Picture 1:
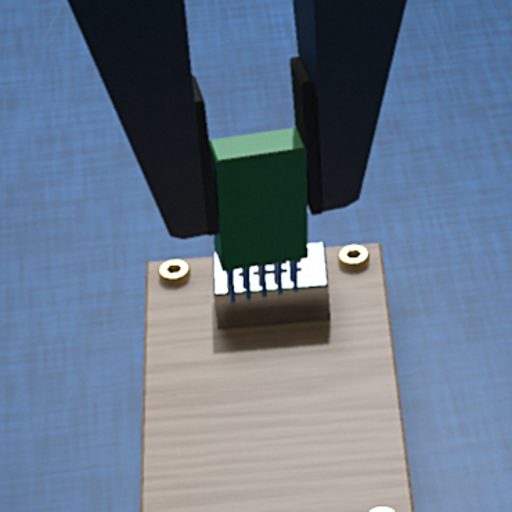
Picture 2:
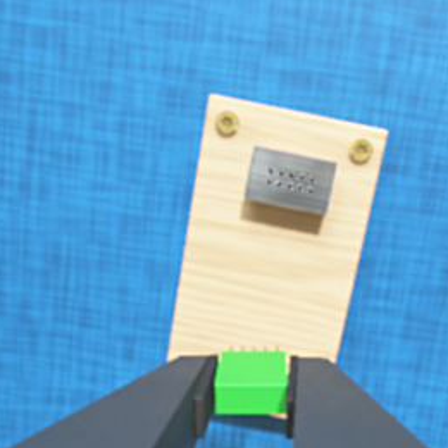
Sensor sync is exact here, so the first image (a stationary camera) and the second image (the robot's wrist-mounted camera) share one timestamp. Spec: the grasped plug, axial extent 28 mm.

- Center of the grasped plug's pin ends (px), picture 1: (262, 290)
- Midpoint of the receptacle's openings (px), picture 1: (269, 267)
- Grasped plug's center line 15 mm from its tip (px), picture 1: (259, 214)
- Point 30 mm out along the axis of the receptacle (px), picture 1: (256, 130)
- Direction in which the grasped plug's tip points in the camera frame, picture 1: [-0.02, 0.81, 0.58]
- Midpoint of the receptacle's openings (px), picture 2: (290, 181)
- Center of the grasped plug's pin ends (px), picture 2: (254, 353)
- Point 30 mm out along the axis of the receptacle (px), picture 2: (287, 195)
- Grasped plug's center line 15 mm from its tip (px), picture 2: (252, 376)
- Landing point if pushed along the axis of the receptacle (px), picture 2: (260, 324)
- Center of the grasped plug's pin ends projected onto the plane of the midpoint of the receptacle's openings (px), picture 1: (274, 404)

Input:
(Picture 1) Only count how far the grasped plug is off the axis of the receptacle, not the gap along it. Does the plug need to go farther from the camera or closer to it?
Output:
Farther from the camera, by 36 mm.

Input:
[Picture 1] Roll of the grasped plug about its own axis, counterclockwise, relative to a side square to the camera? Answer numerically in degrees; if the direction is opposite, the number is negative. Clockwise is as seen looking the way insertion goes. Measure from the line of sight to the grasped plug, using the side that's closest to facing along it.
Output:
11

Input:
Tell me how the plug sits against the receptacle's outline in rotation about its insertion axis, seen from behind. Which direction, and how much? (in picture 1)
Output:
Counterclockwise, 11 degrees

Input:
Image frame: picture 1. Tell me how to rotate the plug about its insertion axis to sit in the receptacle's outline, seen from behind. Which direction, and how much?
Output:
Clockwise, 11 degrees

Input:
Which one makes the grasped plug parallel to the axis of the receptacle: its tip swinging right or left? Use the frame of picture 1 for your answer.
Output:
Right

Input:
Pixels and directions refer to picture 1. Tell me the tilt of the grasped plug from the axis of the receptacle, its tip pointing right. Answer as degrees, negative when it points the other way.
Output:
-3
